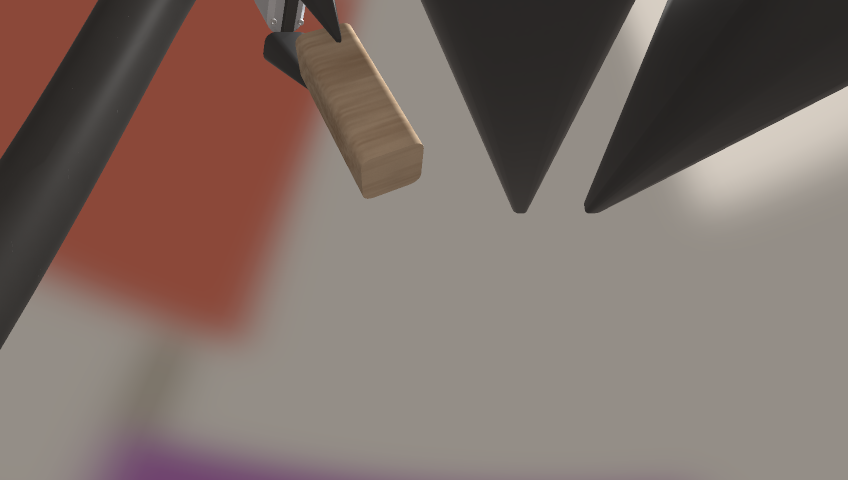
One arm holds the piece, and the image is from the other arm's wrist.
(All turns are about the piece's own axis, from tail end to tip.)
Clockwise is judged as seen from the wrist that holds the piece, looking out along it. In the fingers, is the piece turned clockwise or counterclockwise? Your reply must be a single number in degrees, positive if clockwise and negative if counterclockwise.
18
